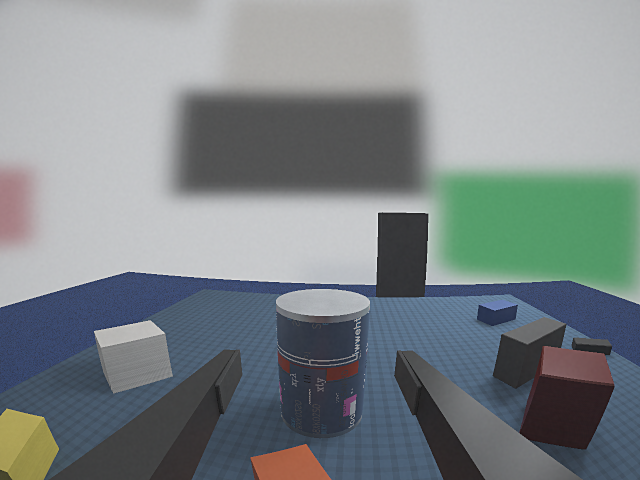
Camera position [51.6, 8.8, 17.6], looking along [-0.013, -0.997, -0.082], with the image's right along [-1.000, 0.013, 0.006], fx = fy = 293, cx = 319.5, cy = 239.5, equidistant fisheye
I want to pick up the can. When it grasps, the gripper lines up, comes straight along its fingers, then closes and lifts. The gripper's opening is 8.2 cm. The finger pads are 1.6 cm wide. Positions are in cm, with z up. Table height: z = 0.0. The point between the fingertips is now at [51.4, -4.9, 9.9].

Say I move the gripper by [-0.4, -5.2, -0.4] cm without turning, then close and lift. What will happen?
It slips out as the fingers close.

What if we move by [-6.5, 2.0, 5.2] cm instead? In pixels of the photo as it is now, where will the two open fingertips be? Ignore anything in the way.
[376, 276] and [530, 271]

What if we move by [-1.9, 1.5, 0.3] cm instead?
[271, 373] and [438, 368]

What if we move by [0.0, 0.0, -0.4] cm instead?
[242, 368] and [394, 369]

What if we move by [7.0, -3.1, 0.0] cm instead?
[156, 330] and [271, 340]

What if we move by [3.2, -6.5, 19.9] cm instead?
[226, 62] and [331, 57]

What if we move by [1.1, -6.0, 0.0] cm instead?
[246, 323] and [359, 324]

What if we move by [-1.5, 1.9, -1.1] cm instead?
[265, 401] and [430, 396]

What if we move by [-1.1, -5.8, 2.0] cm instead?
[274, 297] and [391, 297]
